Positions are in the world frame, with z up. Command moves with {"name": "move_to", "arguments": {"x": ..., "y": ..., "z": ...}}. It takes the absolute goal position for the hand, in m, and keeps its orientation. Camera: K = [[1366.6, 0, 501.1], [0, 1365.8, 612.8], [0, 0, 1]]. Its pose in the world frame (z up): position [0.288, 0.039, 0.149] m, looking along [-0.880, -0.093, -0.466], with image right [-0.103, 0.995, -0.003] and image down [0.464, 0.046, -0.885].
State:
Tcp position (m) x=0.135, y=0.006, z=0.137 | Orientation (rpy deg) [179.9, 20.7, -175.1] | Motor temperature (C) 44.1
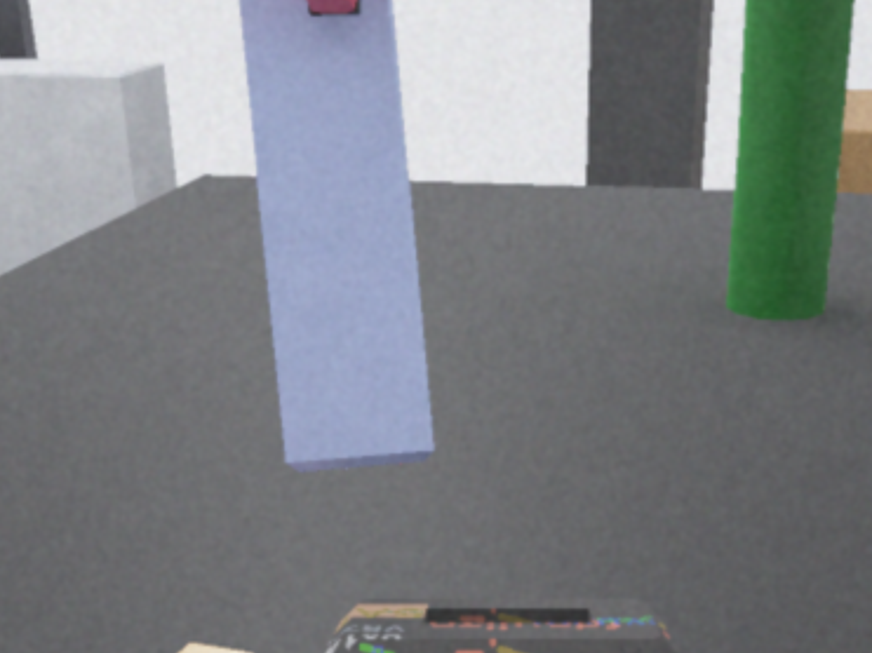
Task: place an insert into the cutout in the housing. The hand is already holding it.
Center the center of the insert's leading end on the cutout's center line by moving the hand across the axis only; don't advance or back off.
{"name": "move_to", "arguments": {"x": 0.153, "y": 0.024, "z": 0.143}}
